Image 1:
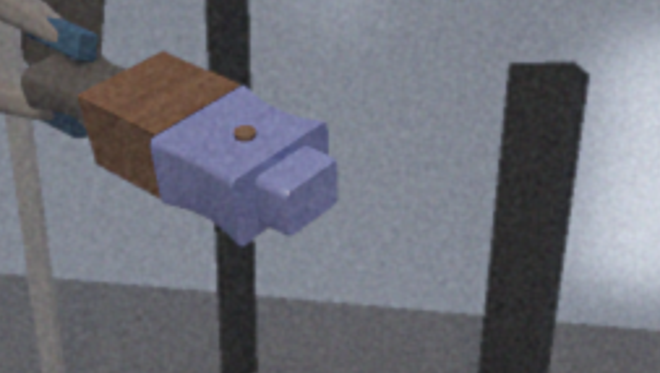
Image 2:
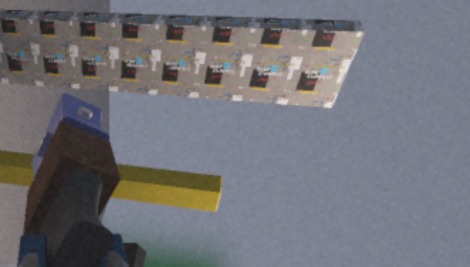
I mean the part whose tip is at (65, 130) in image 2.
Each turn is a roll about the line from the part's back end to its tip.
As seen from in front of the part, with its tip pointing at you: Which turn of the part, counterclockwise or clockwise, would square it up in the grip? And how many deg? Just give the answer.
Clockwise, 24°
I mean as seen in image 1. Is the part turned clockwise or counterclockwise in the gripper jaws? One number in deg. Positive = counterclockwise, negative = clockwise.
+24
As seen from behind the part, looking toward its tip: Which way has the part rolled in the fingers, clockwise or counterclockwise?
Clockwise
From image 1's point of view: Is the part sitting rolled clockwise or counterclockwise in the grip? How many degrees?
Counterclockwise, 24°
